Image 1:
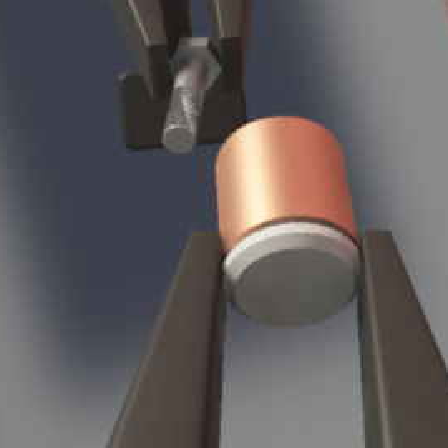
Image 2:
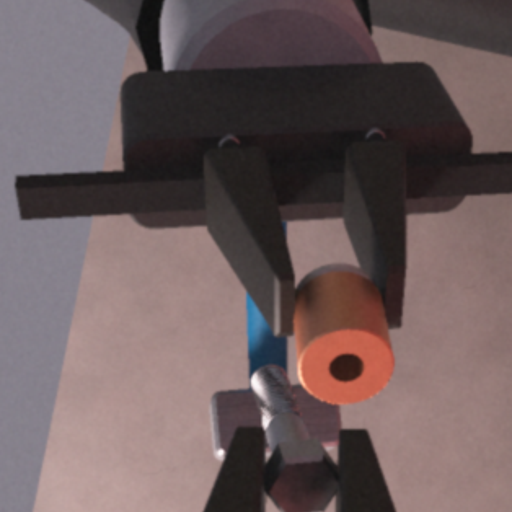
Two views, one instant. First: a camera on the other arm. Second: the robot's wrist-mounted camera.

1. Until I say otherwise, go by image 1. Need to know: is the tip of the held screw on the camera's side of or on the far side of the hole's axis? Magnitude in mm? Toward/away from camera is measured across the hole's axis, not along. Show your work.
Tip at (178, 140), hole at (279, 163)
Gap along the axis ≈ 28.9 mm
Pushed straight in, it lands at (182, 262)
Its miss has a component of 91.5 px away from the camera
Scale that way ≈ 4.67 px/mm
Offset = 91.5 / 4.67 = 19.6 mm
Answer: 19.6 mm to the far side
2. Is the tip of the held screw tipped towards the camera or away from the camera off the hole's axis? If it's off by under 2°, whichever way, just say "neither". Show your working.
Tip at (178, 140)
30 mm back along its center line: (195, 60)
If it were straight, that would be at (175, 37)
The difference has a component of 21.7 px away from the camera
At about 4.16 px/mm, that's 21.7 / 4.16 = 5.2 mm
Its back end leans asin(5.2 / 30) = 10° that way, so its tip points towards the camera
Answer: Towards
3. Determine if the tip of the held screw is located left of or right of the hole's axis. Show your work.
Tip at (178, 140), hole at (279, 163)
Gap along the axis ≈ 28.9 mm
Pushed straight in, it lands at (182, 262)
Its miss has a component of 103.8 px left
Scale that way ≈ 6.65 px/mm
Offset = 103.8 / 6.65 = 15.6 mm
Answer: Left
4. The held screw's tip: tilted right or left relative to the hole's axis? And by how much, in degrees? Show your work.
Tip at (178, 140)
30 mm back along its center line: (195, 60)
If it were straight, that would be at (175, 37)
The difference has a component of 17.6 px right
At about 5.14 px/mm, that's 17.6 / 5.14 = 3.4 mm
Its back end leans asin(3.4 / 30) = 7° that way, so its tip points left
Answer: 7° left
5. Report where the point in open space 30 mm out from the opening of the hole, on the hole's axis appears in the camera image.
(264, 39)
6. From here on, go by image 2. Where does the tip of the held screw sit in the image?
(269, 380)
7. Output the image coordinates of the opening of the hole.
(346, 367)
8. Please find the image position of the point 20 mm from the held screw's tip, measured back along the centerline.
(290, 445)
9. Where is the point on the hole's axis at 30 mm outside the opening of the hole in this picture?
(362, 474)
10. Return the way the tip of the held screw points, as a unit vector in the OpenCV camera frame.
[-0.20, -0.50, 0.85]
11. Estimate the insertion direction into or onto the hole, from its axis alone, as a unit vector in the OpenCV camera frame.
[-0.08, -0.65, 0.76]
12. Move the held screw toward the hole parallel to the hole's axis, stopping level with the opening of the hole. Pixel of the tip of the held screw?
(263, 281)
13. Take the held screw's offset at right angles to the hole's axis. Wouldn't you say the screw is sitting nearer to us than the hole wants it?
Yes
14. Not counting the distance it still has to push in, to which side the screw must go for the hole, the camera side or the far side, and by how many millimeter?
To the far side, 21.2 mm.
